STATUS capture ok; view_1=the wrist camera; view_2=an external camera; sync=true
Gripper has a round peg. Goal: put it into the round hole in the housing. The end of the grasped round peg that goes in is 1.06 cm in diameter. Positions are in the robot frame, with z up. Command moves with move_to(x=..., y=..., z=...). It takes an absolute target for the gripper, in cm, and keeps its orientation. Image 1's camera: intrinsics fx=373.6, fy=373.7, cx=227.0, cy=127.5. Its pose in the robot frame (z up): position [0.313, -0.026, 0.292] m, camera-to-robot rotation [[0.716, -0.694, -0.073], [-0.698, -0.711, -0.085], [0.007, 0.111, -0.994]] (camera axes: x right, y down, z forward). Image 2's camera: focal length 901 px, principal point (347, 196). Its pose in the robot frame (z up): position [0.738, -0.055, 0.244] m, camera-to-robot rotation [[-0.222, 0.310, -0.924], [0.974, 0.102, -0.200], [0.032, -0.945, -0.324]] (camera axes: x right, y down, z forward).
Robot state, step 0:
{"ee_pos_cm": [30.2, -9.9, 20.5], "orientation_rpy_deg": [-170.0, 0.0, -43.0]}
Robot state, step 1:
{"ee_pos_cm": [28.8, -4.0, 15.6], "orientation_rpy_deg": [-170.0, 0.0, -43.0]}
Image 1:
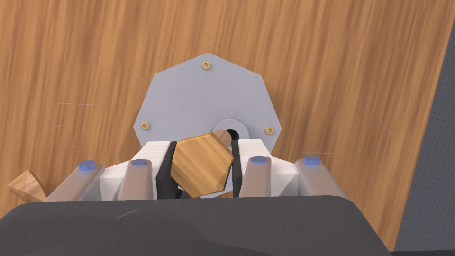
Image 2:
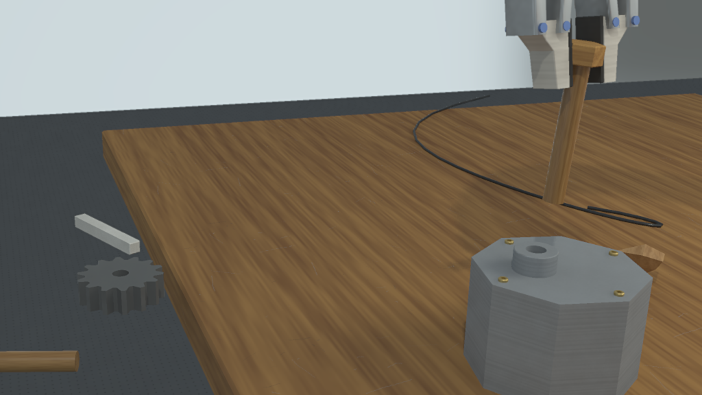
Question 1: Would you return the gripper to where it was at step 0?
move_to(x=30.2, y=-9.9, z=20.5)
